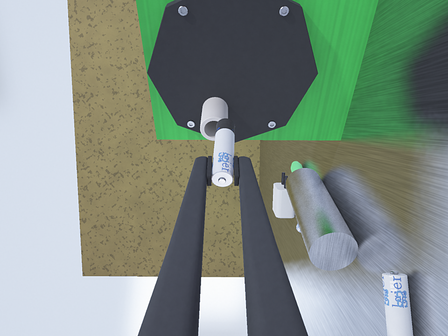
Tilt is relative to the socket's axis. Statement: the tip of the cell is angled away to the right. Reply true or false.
true

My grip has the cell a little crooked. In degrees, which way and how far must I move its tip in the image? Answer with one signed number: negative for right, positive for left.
2°

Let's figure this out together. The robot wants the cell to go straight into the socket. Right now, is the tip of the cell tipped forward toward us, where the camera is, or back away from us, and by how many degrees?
Forward toward us, 4 degrees.

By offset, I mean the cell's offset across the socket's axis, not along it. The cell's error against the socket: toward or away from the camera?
Toward

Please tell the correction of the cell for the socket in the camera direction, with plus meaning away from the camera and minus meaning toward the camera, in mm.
+7.1 mm

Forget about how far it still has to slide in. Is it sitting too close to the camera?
Yes

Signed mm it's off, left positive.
-6.7 mm
